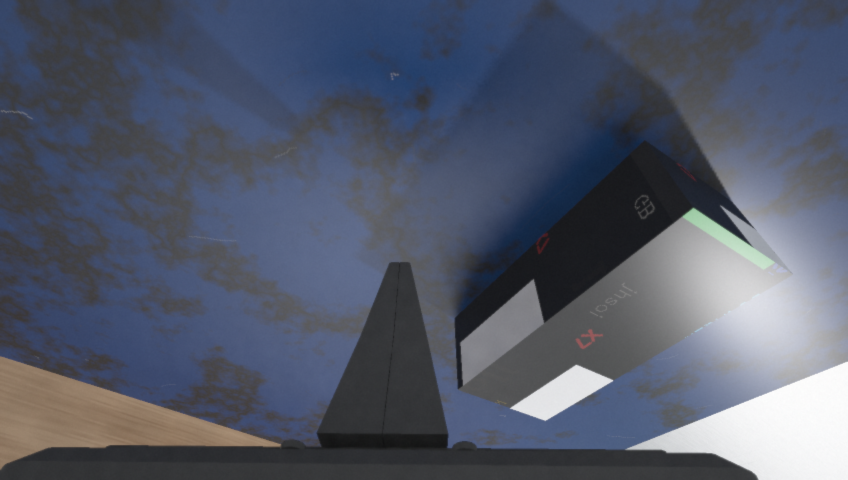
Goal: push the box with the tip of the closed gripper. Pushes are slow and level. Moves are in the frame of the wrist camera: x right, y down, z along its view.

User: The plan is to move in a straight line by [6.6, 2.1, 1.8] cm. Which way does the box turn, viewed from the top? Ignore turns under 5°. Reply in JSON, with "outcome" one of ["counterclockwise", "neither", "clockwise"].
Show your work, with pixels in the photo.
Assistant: The push goes from [400, 265] to [576, 319].
In the photo, it goes mostly right.
The center of mass is at [587, 301]. Projected to the push's height, it's at [595, 324].
The push's line passes through the center of mass.
Pushing right, through the center of mass, slides it with almost no turn.
Answer: {"outcome": "neither"}
